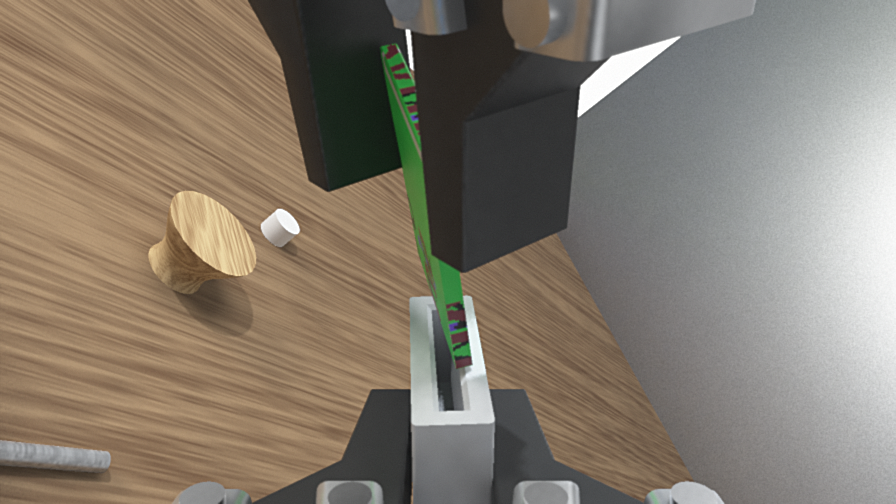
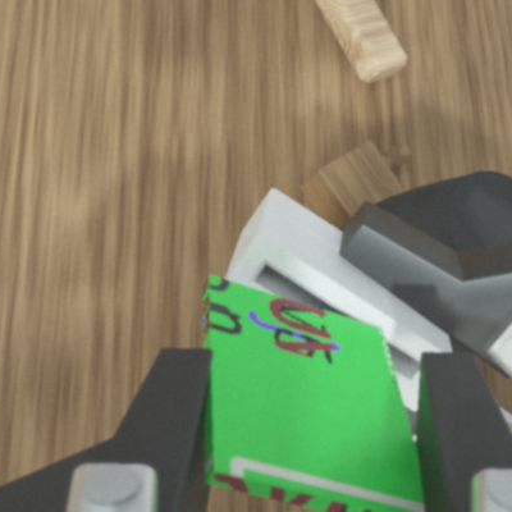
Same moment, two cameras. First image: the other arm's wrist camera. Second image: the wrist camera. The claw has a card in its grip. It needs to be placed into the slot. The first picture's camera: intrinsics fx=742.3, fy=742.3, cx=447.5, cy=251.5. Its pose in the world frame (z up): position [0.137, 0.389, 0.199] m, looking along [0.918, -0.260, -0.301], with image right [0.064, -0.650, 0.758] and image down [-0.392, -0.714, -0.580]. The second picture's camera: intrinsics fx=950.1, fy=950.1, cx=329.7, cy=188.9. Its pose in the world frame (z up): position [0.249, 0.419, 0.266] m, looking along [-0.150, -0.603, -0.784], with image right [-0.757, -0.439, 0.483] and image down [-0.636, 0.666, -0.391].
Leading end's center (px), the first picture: (443,304)
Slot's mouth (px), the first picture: (446,350)
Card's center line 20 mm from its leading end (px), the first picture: (422,179)
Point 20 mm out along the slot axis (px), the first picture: (446,202)
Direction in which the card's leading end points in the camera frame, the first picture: [0.12, 0.77, 0.62]
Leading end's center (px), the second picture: (295,307)
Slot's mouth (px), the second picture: (339,325)
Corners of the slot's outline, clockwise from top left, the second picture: (265,265), (423,366), (411,383), (253,282)
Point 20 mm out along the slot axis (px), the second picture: (337,396)
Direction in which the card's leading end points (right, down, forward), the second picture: [-0.12, -0.49, 0.86]
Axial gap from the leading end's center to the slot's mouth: 3.2 mm
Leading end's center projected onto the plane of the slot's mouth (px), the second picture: (296,298)
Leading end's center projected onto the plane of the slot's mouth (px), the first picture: (443,325)

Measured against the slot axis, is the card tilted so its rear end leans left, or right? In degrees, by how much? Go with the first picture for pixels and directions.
Left, 7°

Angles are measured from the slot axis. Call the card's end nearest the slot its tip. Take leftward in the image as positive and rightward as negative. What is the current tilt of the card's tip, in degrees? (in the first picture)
-7°

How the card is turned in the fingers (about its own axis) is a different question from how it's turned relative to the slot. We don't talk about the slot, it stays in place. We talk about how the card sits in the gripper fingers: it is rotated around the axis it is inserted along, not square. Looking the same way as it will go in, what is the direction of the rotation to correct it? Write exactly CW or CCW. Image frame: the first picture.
CCW

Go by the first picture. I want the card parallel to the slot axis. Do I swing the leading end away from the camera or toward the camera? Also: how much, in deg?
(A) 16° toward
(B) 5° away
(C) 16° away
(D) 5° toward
A

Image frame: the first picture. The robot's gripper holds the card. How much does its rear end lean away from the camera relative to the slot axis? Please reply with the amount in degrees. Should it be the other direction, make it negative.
-16

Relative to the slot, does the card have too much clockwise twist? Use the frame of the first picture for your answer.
No.

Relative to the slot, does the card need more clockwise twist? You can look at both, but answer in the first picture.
Yes.

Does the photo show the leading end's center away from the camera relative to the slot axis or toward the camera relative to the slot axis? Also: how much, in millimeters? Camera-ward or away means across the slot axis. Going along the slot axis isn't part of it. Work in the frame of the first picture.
Away, 6.6 mm

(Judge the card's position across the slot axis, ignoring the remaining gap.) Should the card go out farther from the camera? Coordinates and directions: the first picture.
No

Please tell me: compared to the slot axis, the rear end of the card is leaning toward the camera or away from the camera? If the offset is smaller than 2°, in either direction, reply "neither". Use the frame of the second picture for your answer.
Away

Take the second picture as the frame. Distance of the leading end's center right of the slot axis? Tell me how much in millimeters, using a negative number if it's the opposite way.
-5.8

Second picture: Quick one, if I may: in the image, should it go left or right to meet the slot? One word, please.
right
